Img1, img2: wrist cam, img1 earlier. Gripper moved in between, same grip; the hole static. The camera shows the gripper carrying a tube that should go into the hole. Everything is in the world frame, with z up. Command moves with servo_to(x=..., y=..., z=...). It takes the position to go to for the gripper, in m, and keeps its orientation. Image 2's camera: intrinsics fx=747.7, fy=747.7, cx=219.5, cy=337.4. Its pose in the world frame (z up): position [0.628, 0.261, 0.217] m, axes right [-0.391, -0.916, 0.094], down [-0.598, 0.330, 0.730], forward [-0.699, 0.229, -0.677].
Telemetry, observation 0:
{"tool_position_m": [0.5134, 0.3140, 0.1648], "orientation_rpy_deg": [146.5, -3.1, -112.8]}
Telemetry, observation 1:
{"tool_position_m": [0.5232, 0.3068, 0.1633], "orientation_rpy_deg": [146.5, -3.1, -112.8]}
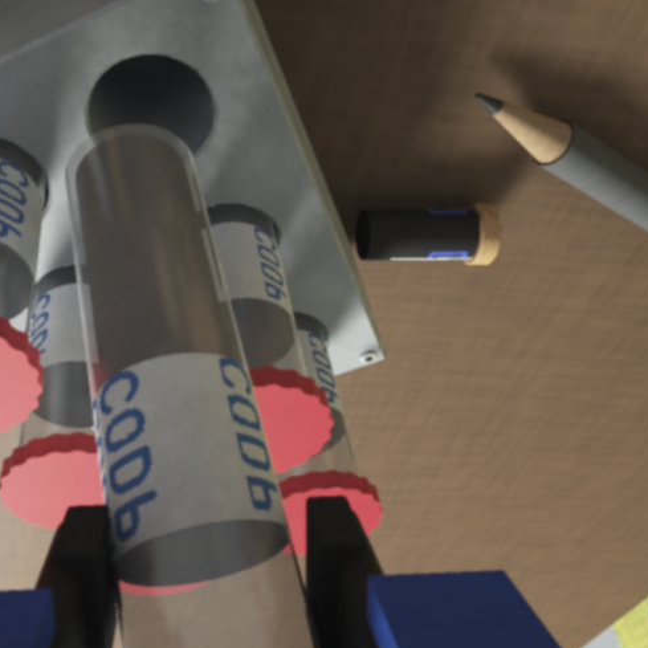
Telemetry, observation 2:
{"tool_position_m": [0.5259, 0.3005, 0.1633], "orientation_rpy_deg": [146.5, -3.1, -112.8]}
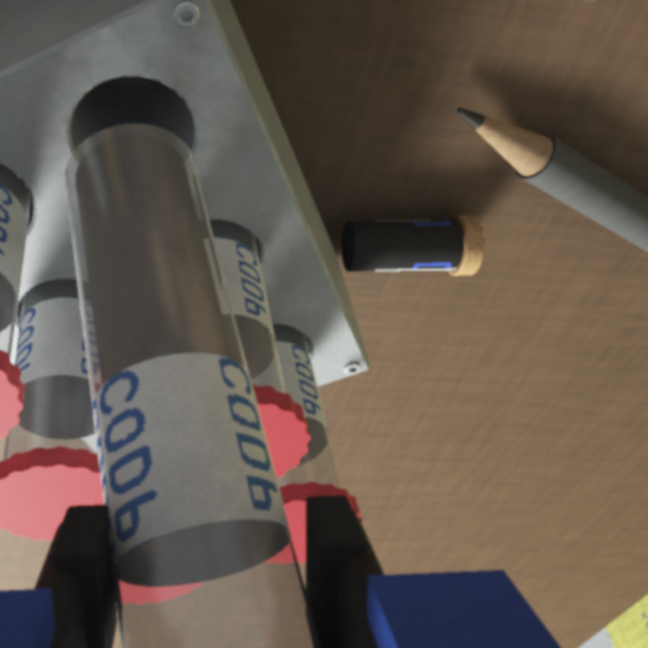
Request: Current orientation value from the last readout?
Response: [146.5, -3.1, -112.8]
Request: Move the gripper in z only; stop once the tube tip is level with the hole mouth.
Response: servo_to(x=0.5259, y=0.3005, z=0.1414)
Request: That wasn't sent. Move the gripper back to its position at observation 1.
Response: servo_to(x=0.5232, y=0.3068, z=0.1633)
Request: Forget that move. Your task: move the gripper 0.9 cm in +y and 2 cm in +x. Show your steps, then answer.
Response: Now at [0.5259, 0.3005, 0.1633]
Move by [0.0200, 0.0090, 0.0000]
x: 0.5259 + 0.0200 = 0.5459
y: 0.3005 + 0.0090 = 0.3095
z: 0.1633 + 0.0000 = 0.1633
=> servo_to(x=0.5459, y=0.3095, z=0.1633)
